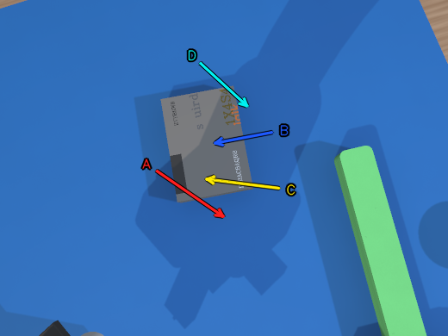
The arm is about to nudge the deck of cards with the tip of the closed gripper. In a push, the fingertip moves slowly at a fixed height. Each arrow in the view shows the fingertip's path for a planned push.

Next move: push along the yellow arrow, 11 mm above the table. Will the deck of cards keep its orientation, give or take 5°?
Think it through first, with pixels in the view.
The push goes from [278, 188] to [206, 179].
In the view, it goes mostly left.
The center of mass is at [207, 144].
The push's line passes below the center of mass.
Pushing left, below the center of mass, turns it clockwise.
Answer: No
